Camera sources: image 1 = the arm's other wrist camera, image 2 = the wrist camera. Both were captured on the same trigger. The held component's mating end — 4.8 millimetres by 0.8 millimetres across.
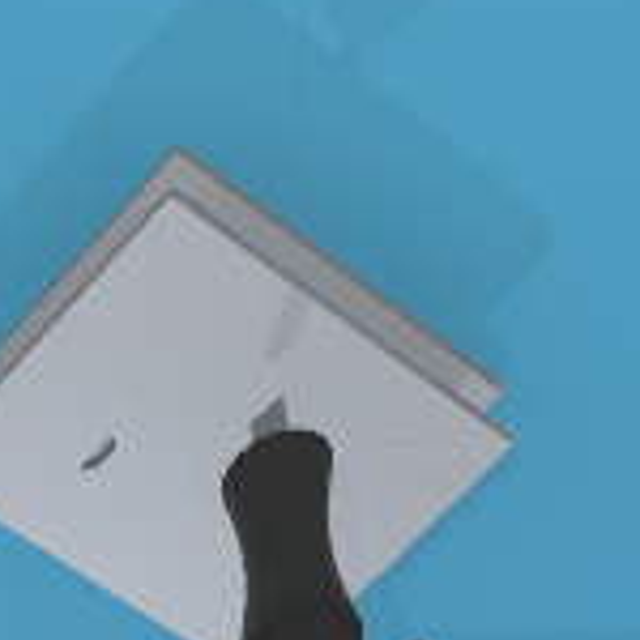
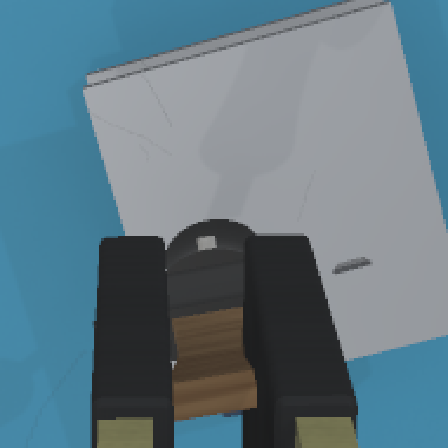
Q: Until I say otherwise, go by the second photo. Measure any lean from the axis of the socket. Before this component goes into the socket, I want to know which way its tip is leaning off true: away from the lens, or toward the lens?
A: Away from the lens
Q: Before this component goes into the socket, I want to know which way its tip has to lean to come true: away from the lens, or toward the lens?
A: Toward the lens
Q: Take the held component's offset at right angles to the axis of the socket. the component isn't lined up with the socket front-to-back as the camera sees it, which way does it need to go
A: back, away from the camera
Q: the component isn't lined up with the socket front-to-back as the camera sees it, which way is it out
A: forward, toward the camera
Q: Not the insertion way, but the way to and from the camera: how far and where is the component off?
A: 8 mm too close to the camera
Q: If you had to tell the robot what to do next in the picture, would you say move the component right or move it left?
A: I'd say move it right.
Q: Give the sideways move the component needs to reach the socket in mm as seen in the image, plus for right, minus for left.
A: +17 mm
